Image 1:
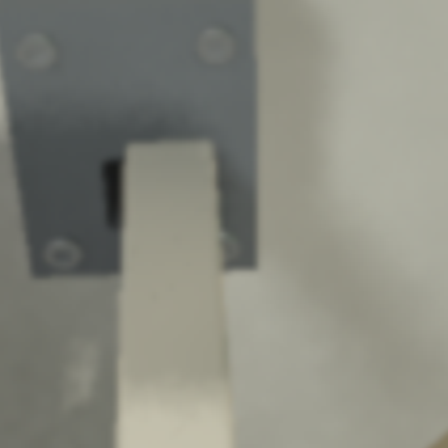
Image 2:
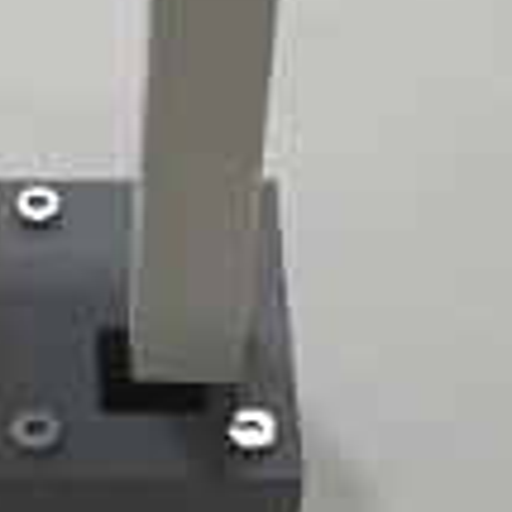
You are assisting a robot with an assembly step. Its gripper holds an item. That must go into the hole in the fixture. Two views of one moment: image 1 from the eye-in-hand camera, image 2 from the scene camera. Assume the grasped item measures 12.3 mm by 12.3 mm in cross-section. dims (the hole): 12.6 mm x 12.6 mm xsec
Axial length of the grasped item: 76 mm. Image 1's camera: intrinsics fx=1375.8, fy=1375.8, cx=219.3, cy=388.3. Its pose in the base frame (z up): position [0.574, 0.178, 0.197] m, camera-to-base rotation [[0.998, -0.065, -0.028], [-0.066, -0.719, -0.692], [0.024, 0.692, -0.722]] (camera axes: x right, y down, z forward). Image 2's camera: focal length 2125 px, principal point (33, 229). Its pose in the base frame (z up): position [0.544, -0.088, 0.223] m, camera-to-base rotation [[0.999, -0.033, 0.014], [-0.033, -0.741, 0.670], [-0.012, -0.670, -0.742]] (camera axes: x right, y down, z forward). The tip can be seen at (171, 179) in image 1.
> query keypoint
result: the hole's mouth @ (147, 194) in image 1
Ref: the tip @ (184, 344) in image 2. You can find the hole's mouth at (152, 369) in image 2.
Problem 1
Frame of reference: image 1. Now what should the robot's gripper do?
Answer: Tilt the item's back end 6° away from the camera, pivoting on its tip. Move the item 3.5 mm left and 3.2 mm away from the camera. Then guide it straight in.
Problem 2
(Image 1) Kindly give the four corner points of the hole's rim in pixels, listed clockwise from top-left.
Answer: (100, 159), (188, 156), (192, 227), (107, 230)
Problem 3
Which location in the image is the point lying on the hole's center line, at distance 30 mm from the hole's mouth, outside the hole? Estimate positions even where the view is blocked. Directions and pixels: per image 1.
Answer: (144, 331)
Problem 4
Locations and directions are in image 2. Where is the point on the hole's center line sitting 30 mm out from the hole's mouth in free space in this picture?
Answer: (161, 188)
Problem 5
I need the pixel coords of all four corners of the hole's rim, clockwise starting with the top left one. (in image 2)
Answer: (96, 327), (205, 326), (210, 414), (97, 414)
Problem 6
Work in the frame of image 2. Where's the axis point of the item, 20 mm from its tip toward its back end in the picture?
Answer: (194, 212)
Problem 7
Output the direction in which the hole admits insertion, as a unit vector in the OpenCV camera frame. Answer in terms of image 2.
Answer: [0.01, 0.67, 0.74]
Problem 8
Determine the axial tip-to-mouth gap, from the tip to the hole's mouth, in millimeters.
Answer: 0.9
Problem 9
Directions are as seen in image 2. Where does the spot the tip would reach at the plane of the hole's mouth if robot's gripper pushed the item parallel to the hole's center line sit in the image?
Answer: (183, 349)
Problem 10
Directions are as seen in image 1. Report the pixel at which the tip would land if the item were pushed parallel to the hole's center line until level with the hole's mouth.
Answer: (171, 176)
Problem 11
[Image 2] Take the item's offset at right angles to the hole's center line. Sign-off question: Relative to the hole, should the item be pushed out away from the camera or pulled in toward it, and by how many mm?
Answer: In toward the camera, 3.3 mm
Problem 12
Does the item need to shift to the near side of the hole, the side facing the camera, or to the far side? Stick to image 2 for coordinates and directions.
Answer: near
